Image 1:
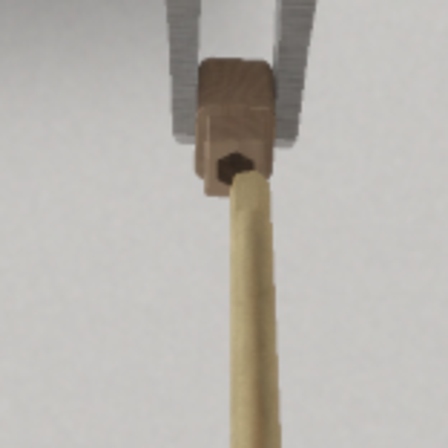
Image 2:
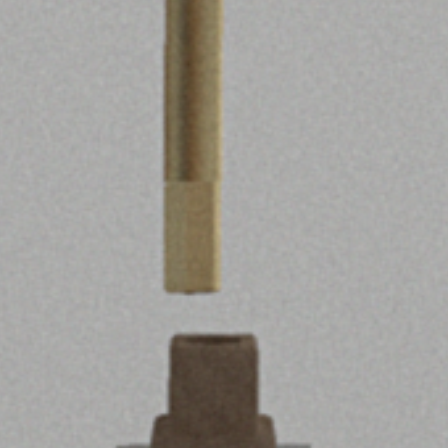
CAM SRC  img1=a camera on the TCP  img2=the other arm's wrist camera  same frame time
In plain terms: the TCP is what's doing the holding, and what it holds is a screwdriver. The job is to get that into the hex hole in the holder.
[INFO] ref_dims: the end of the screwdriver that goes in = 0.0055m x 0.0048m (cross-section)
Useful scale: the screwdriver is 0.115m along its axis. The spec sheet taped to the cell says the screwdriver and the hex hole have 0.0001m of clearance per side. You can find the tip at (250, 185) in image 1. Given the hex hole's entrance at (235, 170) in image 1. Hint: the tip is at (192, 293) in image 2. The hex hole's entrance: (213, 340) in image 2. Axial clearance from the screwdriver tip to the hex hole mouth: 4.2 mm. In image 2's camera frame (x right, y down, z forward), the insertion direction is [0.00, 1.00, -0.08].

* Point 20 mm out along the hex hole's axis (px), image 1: (236, 244)
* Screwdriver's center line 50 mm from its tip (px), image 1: (255, 430)
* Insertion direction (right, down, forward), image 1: [-0.04, -0.49, 0.87]
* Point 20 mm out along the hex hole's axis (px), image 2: (214, 119)
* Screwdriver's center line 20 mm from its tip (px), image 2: (193, 73)
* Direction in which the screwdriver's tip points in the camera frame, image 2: [0.00, 0.99, -0.14]
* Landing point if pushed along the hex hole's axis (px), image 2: (192, 340)
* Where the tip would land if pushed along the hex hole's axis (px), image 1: (249, 171)

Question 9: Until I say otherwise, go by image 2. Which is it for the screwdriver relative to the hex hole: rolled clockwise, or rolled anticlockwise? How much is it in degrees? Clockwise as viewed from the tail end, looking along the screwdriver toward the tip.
Clockwise, 13°

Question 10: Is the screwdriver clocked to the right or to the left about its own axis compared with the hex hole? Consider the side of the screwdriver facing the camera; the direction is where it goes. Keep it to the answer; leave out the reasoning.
Left

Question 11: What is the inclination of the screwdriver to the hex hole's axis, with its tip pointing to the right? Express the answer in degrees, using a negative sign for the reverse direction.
0

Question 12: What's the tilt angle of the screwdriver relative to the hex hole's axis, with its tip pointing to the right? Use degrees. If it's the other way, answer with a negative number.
0

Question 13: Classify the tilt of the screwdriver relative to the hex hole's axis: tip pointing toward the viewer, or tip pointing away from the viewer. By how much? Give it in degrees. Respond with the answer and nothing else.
Toward, 4°

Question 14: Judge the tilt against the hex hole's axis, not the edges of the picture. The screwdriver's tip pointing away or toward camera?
toward
